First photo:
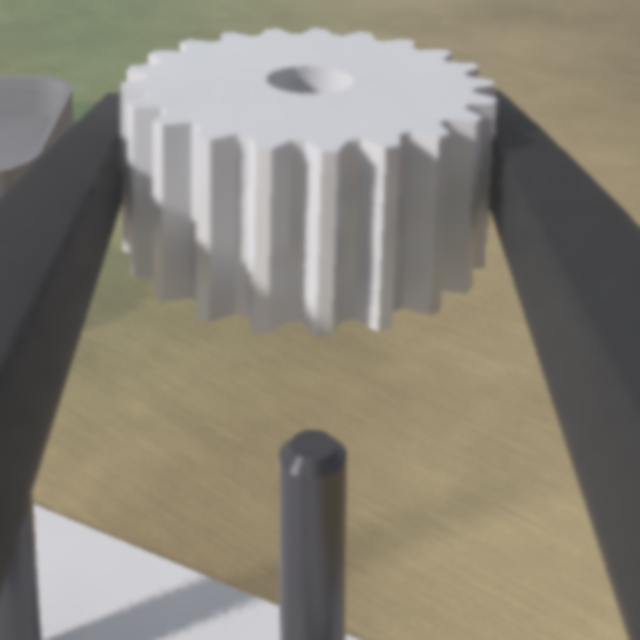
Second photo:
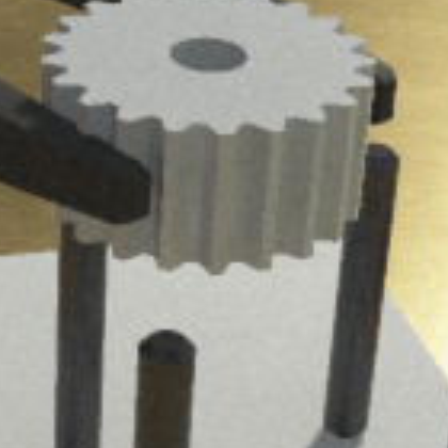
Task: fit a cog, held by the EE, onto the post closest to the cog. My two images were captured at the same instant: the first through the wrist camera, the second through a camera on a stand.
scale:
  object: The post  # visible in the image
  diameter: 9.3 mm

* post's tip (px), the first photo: (313, 444)
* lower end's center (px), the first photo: (305, 237)
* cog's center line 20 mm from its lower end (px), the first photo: (309, 93)
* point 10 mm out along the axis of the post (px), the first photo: (313, 378)
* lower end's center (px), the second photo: (199, 188)
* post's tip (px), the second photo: (167, 339)
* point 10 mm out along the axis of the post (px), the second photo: (170, 285)
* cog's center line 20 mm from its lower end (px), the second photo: (207, 66)
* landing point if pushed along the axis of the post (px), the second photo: (189, 348)
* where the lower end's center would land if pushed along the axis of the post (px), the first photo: (305, 424)
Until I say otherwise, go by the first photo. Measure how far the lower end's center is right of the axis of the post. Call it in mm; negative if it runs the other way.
-1
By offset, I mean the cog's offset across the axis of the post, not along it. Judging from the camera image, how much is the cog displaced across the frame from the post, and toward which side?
1 mm toward the left
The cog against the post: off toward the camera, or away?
away
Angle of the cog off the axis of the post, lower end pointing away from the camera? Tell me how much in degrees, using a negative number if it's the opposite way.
-1
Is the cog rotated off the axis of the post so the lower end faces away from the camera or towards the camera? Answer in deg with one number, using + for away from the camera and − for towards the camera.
-1
